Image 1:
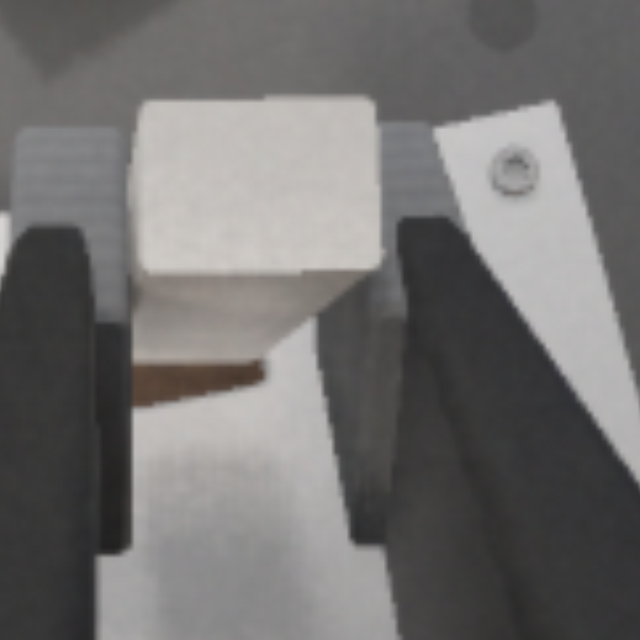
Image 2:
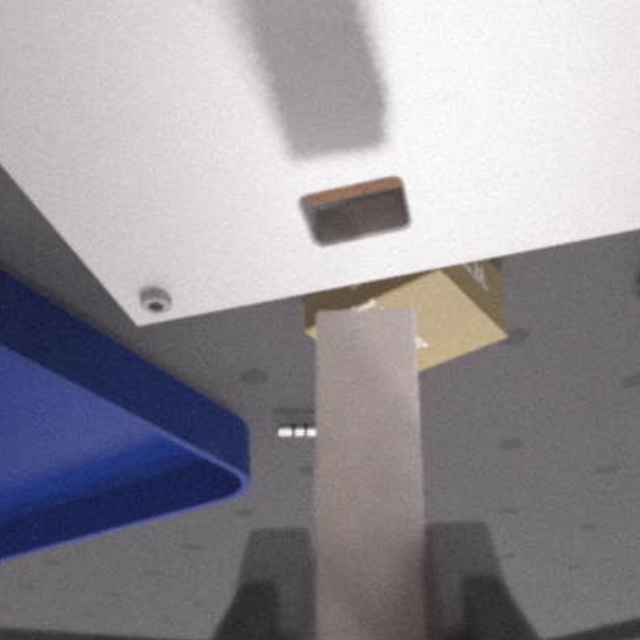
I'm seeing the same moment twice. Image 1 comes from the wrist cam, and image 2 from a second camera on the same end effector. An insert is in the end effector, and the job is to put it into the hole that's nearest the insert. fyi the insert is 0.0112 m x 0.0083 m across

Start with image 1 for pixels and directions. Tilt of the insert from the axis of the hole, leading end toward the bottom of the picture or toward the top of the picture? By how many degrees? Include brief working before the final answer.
Leading end at (187, 308)
50 mm back along its center line: (249, 203)
If it were straight, that would be at (198, 122)
The difference has a component of 80.3 px toward the bottom of the picture
At about 19.21 px/mm, that's 80.3 / 19.21 = 4.2 mm
Its rear end leans asin(4.2 / 50) = 5° that way, so its leading end points toward the top of the picture
Final answer: up, 5 degrees

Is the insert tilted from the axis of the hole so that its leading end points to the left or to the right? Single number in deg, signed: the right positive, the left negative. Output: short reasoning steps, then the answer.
Leading end at (187, 308)
50 mm back along its center line: (249, 203)
If it were straight, that would be at (198, 122)
The difference has a component of 49.5 px to the right
At about 20.12 px/mm, that's 49.5 / 20.12 = 2.5 mm
Its rear end leans asin(2.5 / 50) = 3° that way, so its leading end points to the left
Final answer: -3

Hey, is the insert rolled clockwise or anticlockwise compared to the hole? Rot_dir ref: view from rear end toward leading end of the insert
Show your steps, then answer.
Across its leading end, its midline runs from (112, 308) to (261, 307)
Matched to the hole, that would run from (114, 322) to (260, 293)
So it's rolled about 10° clockwise
Final answer: clockwise
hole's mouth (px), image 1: (187, 343)
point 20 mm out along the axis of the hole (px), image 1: (190, 298)
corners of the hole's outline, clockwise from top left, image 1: (105, 304), (247, 276), (270, 381), (126, 410)
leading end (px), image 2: (365, 331)
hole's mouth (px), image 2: (355, 213)
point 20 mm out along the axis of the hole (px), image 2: (366, 358)
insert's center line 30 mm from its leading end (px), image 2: (369, 571)
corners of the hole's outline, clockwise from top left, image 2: (297, 198), (399, 175), (410, 227), (316, 246)
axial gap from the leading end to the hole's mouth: 16.6 mm
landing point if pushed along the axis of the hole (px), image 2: (357, 212)
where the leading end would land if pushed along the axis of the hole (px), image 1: (185, 344)

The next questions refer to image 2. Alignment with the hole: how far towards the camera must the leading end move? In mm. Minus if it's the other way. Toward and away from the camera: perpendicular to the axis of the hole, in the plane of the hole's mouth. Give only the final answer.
-0.1

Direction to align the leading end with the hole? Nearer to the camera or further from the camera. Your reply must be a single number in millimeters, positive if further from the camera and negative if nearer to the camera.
+0.1

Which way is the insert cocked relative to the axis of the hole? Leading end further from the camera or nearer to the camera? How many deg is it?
further, 5 degrees

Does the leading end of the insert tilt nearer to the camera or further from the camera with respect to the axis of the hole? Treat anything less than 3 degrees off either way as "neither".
further
